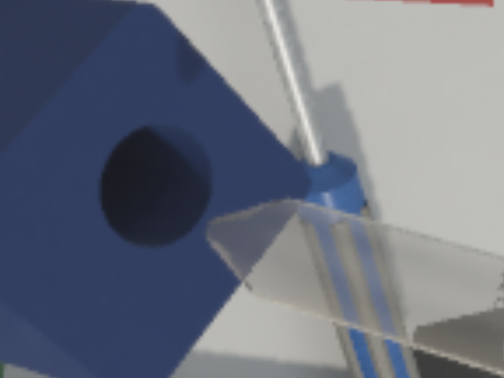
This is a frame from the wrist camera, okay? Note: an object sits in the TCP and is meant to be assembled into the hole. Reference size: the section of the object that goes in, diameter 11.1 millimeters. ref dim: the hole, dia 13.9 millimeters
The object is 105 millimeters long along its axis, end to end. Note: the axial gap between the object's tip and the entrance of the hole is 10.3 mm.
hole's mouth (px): (157,185)
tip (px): (216,230)
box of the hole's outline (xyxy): [99, 123, 211, 247]
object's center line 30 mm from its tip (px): (423,291)
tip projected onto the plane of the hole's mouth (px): (154,216)
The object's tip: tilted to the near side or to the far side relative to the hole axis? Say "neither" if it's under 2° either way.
near side
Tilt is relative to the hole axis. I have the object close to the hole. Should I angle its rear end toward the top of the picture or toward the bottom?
Top
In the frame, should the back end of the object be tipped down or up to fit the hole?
up
